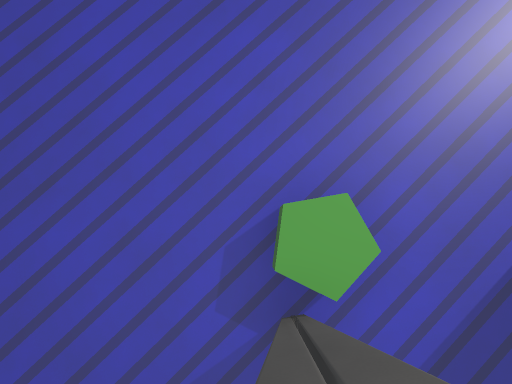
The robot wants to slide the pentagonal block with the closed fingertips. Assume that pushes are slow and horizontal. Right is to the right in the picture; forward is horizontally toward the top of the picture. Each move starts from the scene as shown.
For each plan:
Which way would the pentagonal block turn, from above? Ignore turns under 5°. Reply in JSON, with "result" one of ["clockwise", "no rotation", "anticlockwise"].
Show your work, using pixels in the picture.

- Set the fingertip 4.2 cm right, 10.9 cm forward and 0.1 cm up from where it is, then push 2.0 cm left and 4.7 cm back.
Center of mass: (320, 242)
Path: (350, 164) to (323, 230)
The line of the push goes through the center of mass.
That leaves almost no lever to turn it.
Answer: {"result": "no rotation"}

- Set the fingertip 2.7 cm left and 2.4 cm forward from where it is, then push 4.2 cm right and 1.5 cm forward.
Center of mass: (320, 242)
Path: (253, 287) to (315, 264)
Looking along the push, its line passes 1.3 cm right of the center of mass.
Pushing on the right turns it counterclockwise.
Answer: {"result": "anticlockwise"}

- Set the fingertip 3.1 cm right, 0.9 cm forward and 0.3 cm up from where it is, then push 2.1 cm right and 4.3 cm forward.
Center of mass: (320, 242)
Path: (342, 311) to (370, 245)
Looking along the push, its line passes 3.3 cm right of the center of mass.
Pushing on the right turns it counterclockwise.
Answer: {"result": "anticlockwise"}

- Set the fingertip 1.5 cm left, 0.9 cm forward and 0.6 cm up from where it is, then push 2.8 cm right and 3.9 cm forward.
Center of mass: (320, 242)
Path: (272, 314) to (313, 252)
The line of the push goes through the center of mass.
That leaves almost no lever to turn it.
Answer: {"result": "no rotation"}

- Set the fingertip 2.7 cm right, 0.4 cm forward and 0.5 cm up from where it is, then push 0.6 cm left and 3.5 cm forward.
Center of mass: (320, 242)
Path: (336, 321) to (325, 266)
Looking along the push, its line passes 0.1 cm right of the center of mass.
That leaves almost no lever to turn it.
Answer: {"result": "no rotation"}
